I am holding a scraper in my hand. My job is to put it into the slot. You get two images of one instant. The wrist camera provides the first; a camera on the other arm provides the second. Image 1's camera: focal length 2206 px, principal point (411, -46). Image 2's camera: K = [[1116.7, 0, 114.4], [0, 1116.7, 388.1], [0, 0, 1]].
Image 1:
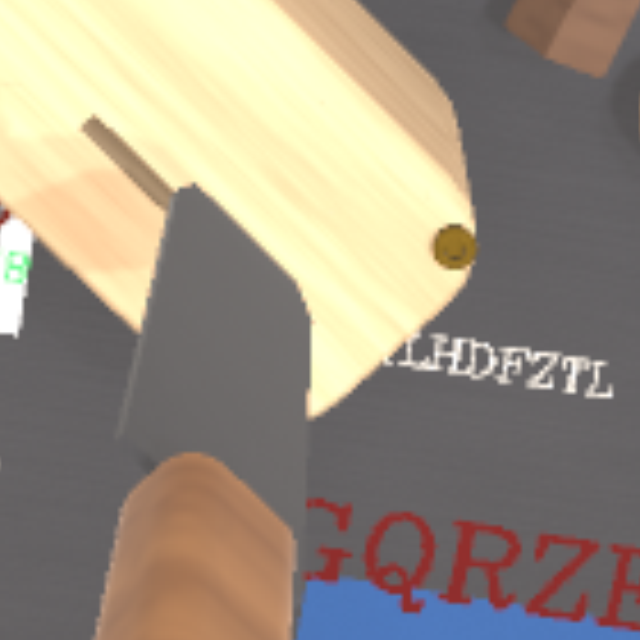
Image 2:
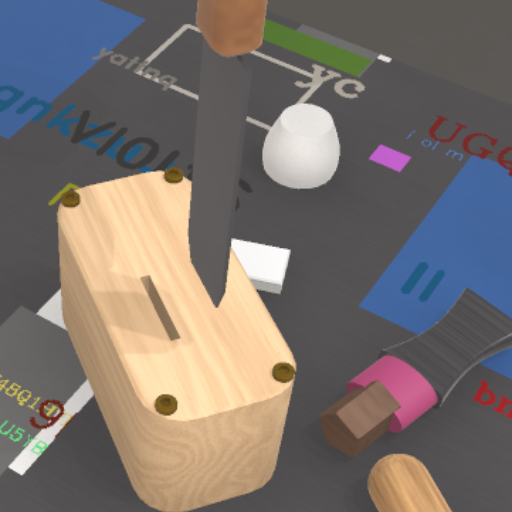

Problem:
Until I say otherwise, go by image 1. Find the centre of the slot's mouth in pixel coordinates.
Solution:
(154, 187)
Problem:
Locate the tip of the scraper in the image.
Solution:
(245, 233)
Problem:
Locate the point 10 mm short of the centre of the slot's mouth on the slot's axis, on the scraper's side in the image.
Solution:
(147, 214)
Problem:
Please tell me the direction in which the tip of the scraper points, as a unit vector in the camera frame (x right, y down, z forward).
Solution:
[-0.03, -0.22, 0.97]
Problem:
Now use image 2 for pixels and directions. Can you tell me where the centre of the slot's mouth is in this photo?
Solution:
(159, 307)
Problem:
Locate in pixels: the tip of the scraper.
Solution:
(203, 284)
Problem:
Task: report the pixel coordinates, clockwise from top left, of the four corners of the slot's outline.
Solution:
(139, 277), (149, 274), (180, 338), (170, 340)
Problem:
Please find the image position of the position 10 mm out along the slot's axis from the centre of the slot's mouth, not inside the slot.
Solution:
(161, 281)
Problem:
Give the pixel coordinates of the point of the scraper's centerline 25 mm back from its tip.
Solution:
(211, 211)
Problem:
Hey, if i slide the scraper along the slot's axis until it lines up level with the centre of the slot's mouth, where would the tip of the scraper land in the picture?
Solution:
(200, 322)
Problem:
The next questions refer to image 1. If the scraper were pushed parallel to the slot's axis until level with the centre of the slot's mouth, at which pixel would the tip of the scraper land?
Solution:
(250, 192)
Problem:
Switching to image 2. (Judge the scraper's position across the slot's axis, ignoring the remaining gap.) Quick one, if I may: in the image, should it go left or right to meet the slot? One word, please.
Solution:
left
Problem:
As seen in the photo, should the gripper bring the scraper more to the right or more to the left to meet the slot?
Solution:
It should bring it more to the left.
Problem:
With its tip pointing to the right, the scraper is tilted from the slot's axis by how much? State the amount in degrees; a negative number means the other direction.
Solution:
0
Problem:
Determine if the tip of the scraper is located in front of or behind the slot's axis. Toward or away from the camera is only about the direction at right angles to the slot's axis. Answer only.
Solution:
in front
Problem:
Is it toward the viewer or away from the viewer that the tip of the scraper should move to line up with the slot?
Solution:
away
